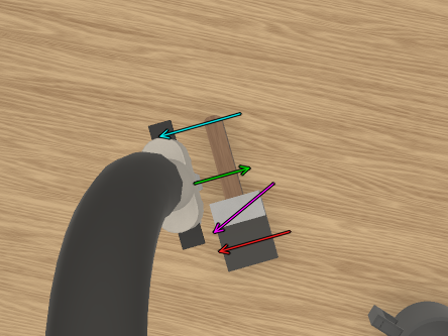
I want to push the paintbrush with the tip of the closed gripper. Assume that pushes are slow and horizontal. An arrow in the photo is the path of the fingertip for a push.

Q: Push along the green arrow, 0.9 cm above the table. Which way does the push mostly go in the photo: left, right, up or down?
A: right

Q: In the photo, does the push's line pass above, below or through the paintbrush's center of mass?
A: Above it

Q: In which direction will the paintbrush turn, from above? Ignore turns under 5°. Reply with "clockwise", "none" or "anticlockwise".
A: clockwise
